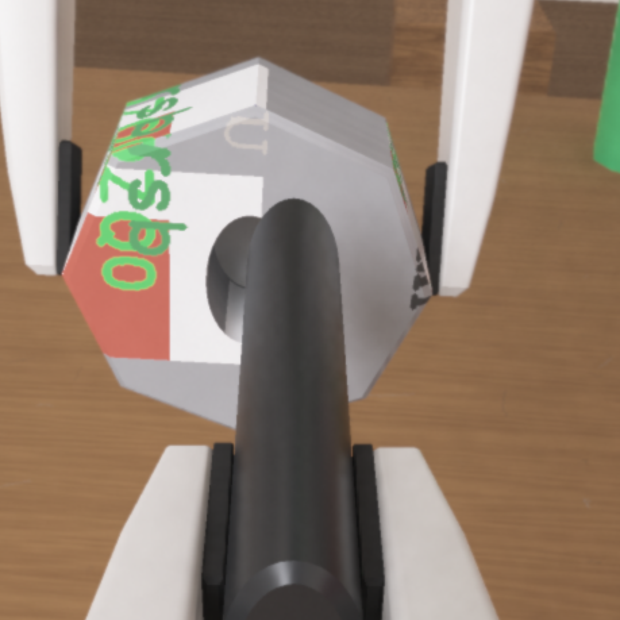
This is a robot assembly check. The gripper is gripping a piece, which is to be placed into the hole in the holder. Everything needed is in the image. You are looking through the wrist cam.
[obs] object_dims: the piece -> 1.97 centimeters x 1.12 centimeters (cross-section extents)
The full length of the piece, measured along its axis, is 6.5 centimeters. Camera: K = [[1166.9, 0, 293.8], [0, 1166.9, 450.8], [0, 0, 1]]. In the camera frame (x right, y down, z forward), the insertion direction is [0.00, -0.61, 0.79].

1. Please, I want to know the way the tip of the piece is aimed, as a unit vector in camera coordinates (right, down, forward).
[0.00, -0.60, 0.80]
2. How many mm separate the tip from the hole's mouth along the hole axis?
18.2 mm
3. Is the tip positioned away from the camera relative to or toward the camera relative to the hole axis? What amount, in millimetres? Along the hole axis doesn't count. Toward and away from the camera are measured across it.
Toward, 12.3 mm
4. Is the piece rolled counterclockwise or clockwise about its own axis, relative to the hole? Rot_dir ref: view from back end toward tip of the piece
Counterclockwise
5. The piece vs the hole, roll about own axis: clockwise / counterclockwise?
Counterclockwise
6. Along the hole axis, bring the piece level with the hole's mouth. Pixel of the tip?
(293, 202)
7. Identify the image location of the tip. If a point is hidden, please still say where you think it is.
(293, 268)
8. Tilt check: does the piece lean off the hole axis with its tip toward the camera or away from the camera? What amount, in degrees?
Away, 1°
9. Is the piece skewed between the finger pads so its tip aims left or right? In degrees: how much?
0°
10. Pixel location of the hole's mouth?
(248, 282)
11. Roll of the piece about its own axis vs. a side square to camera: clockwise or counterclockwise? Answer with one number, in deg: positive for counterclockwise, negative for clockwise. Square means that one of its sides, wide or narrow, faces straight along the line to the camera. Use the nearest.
-1
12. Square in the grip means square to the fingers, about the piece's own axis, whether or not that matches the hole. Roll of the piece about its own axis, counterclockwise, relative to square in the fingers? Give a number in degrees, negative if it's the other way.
0
